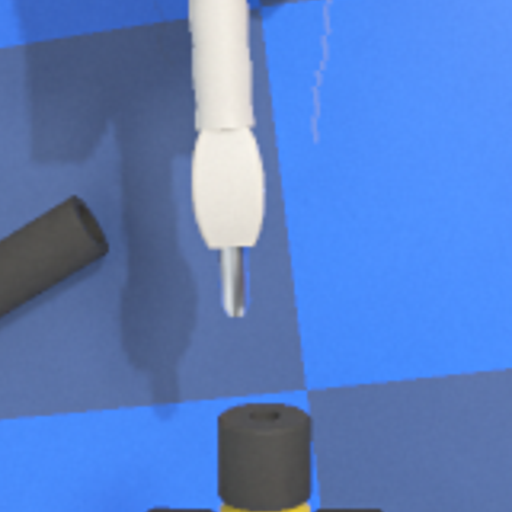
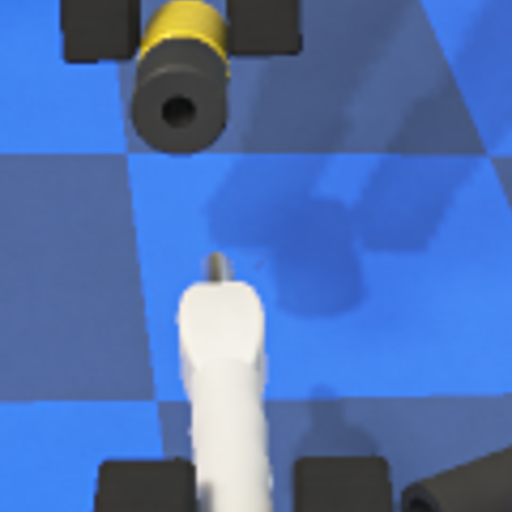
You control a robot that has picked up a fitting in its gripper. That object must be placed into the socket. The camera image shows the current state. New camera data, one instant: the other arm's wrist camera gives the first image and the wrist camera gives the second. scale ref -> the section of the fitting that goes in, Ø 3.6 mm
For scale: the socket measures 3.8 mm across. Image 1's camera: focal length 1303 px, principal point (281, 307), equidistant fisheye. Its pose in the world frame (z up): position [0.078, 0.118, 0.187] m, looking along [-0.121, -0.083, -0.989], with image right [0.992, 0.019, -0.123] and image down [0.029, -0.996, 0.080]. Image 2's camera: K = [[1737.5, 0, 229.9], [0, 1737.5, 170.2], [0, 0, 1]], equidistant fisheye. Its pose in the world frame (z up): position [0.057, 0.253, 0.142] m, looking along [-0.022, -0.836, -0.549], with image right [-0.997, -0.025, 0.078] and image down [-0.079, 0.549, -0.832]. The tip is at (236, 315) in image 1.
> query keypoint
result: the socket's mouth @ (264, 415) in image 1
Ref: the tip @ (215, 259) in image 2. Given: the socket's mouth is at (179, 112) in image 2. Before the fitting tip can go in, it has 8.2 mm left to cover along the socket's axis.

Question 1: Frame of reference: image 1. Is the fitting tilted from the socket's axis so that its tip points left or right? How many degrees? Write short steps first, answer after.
Tip at (236, 315)
30 mm back along its center line: (221, 65)
If it were straight, that would be at (234, 64)
The difference has a component of 13.8 px left
At about 8.5 px/mm, that's 13.8 / 8.5 = 1.6 mm
Its tail end leans asin(1.6 / 30) = 3° that way, so its tip points right
So: right, 3°

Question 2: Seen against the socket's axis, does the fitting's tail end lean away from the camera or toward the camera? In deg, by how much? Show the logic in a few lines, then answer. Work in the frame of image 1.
If it were straight, the fitting would be seen about 76° from end-on
It's seen about 82° from end-on
Its tail end leans 82 - 76 = 6° away from the camera, so its tip points toward the camera
So: away, 6°

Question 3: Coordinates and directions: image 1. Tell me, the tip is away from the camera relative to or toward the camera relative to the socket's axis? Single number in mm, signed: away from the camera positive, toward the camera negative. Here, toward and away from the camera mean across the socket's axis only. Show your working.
Image 1: tip at (236, 315), socket at (264, 415)
Image 2: tip at (215, 259), socket at (179, 112)
Let g be the gap along the axis, d the offset away from image 1's camera, and s the offset to the right in image 1
s ≈ -3.2 mm
In image 1 it looks 12.1 mm out along the axis: 0.95 g + 0.31 d = 12.1
In image 2 it looks 15.2 mm out along the axis: 0.39 g + 0.91 d + 0.16 s = 15.2
Solving: g = 8.3 mm, d = 13.7 mm
So: 13.7
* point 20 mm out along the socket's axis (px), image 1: (263, 239)
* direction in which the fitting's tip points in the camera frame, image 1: [0.06, 0.99, 0.13]
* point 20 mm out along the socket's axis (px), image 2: (170, 191)
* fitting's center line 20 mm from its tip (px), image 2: (224, 371)
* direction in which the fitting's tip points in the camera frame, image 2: [-0.05, -0.50, 0.86]
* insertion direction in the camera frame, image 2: [0.01, -0.42, 0.91]
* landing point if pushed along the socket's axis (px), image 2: (217, 225)
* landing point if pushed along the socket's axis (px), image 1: (237, 380)

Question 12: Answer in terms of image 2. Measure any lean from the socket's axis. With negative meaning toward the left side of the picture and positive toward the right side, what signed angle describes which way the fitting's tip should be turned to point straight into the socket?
+4°

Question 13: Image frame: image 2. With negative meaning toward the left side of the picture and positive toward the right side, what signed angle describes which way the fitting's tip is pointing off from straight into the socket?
-4°
